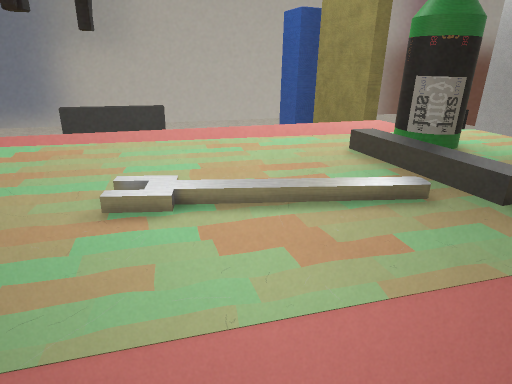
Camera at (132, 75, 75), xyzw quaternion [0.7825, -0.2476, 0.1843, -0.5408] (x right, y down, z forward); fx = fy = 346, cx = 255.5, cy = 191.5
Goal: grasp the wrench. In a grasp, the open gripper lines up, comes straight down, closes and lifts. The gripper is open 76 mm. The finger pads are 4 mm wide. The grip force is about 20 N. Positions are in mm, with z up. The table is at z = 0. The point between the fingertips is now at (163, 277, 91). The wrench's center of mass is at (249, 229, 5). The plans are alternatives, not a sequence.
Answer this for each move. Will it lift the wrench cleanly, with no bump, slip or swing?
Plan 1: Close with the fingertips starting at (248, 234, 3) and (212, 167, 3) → No
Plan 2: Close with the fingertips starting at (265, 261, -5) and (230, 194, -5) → No
